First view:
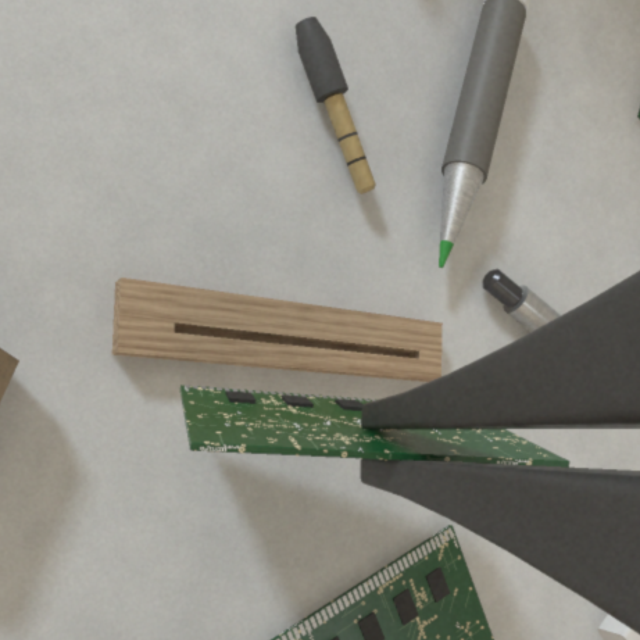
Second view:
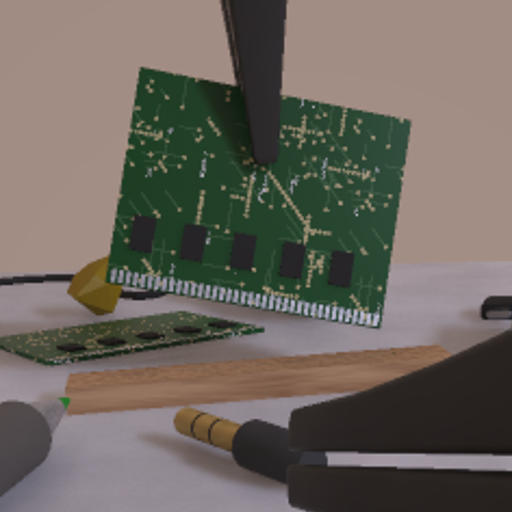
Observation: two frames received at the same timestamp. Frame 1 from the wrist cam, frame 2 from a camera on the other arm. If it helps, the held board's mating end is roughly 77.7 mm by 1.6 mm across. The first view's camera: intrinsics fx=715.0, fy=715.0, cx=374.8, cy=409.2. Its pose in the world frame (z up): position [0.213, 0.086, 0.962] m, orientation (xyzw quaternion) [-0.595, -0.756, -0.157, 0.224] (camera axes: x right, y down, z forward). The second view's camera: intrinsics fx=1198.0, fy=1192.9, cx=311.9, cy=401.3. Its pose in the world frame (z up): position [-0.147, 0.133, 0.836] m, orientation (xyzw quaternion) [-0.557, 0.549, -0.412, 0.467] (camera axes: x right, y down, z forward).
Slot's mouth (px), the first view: (309, 342)
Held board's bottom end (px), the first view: (326, 398)
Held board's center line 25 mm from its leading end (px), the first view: (349, 417)
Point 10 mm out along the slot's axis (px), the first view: (324, 338)
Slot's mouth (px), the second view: (250, 364)
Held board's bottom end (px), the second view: (244, 306)
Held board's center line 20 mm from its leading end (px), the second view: (255, 236)
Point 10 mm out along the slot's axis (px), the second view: (248, 328)
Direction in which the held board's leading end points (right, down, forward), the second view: [-0.15, 0.99, -0.05]
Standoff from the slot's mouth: 14 mm
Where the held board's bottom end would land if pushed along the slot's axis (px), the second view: (247, 353)
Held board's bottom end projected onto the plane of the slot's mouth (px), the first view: (304, 400)
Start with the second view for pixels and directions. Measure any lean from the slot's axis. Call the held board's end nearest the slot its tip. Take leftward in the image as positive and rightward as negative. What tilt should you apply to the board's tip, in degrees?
-12.7°
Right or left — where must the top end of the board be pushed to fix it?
It must be pushed to the left.
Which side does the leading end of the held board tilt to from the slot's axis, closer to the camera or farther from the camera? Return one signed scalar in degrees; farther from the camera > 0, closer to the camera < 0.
-15.2
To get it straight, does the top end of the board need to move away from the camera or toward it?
Toward
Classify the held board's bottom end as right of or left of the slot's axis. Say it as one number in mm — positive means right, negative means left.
-1
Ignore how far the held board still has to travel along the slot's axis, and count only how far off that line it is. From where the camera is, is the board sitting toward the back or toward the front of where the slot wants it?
back
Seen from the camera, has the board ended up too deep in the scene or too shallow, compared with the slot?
Too deep
